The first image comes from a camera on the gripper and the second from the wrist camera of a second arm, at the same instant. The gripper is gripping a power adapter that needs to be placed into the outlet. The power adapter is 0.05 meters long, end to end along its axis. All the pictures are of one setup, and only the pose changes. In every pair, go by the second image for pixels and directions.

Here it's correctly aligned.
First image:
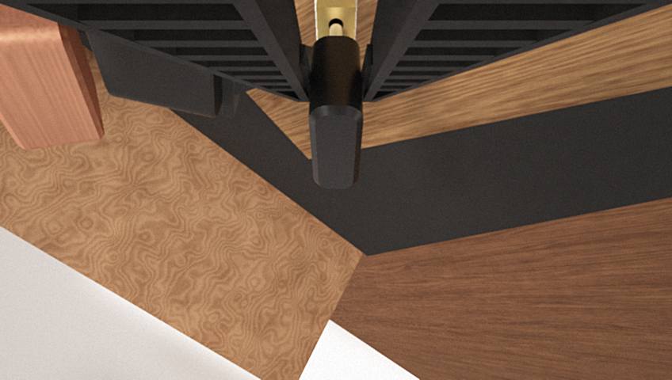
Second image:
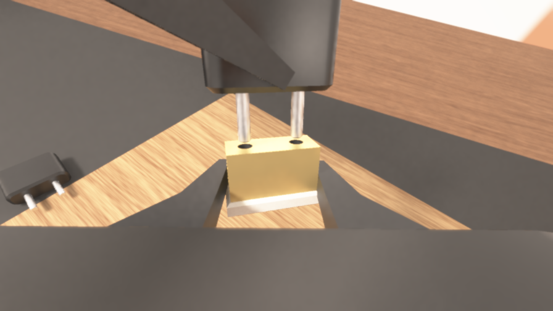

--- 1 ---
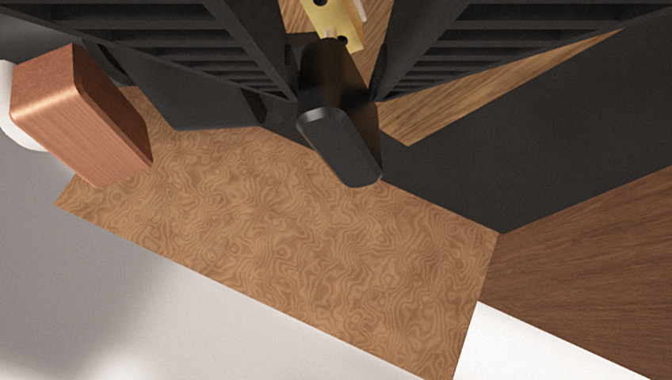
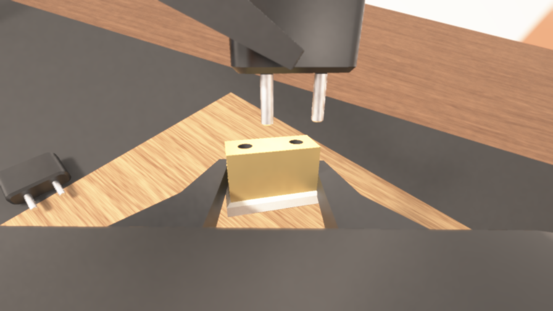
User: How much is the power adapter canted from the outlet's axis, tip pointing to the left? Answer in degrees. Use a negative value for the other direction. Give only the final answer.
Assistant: 0

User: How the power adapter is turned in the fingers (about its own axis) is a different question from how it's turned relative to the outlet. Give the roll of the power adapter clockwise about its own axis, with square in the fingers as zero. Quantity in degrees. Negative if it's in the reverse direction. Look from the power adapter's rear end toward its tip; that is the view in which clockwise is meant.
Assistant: -24

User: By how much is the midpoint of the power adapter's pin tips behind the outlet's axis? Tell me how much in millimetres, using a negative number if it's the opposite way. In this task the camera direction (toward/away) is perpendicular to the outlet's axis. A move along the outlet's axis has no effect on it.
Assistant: +2.9

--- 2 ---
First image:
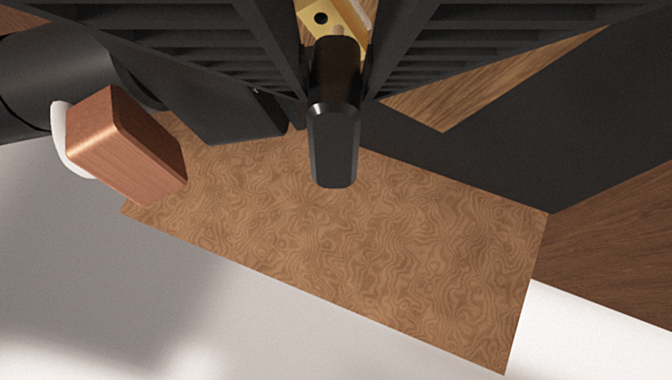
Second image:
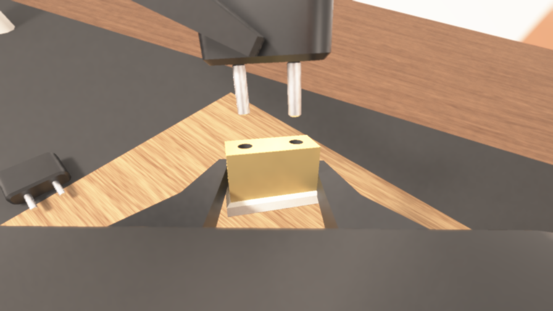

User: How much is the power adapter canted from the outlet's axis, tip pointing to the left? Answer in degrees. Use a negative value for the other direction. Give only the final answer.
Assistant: -3

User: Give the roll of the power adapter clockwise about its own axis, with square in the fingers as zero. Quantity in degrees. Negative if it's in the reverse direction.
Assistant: 0

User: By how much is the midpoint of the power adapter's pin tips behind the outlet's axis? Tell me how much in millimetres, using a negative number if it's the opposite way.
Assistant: +1.9
